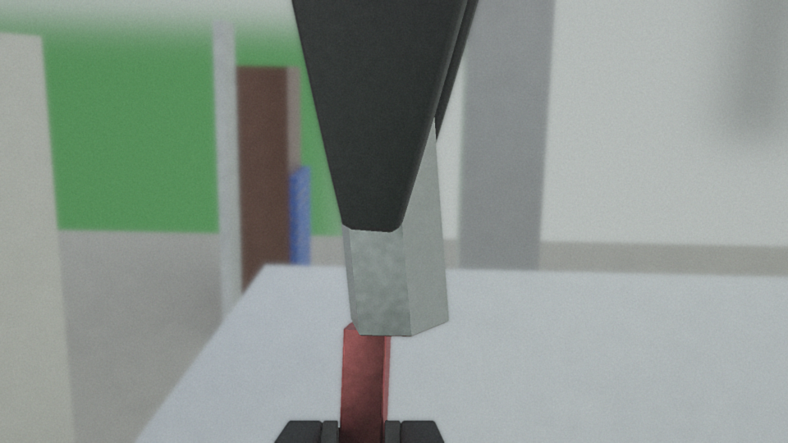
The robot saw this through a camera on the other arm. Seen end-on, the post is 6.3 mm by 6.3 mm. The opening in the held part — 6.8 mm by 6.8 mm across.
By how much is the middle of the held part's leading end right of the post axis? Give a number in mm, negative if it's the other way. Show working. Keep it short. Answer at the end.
Leading end at (399, 321), post at (368, 326)
Gap along the axis ≈ 1.5 mm
Pushed straight on, it lands at (398, 331)
Its miss has a component of 30.7 px right
Scale that way ≈ 6.91 px/mm
Offset = 30.7 / 6.91 = 4.4 mm
Final answer: 4.4
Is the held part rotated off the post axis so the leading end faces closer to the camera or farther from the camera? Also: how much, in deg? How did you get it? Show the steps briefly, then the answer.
If it were straight, the held part would be seen about 80° from end-on
It's seen about 72° from end-on
Its tail end leans 80 - 72 = 8° closer to the camera, so its leading end points farther from the camera
Final answer: farther, 8°
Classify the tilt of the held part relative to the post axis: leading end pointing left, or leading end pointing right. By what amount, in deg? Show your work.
Leading end at (399, 321)
10 mm back along its center line: (393, 253)
If it were straight, that would be at (402, 251)
The difference has a component of 9.1 px left
At about 7.08 px/mm, that's 9.1 / 7.08 = 1.3 mm
Its tail end leans asin(1.3 / 10) = 7° that way, so its leading end points right
Final answer: right, 7°
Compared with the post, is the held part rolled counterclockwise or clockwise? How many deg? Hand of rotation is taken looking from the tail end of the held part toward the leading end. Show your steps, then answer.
Across its leading end, its midline runs from (355, 328) to (442, 314)
Matched to the post, that would run from (355, 323) to (443, 319)
So it's rolled about 20° counterclockwise
Final answer: counterclockwise, 20°
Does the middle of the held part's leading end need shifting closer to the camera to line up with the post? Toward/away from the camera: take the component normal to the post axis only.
no
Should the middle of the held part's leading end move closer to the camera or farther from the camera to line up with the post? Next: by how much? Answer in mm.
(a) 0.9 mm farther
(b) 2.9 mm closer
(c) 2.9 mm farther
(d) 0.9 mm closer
c
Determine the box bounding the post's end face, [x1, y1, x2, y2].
[342, 321, 392, 332]
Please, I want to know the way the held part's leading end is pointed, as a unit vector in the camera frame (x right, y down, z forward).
[0.09, 0.98, 0.18]
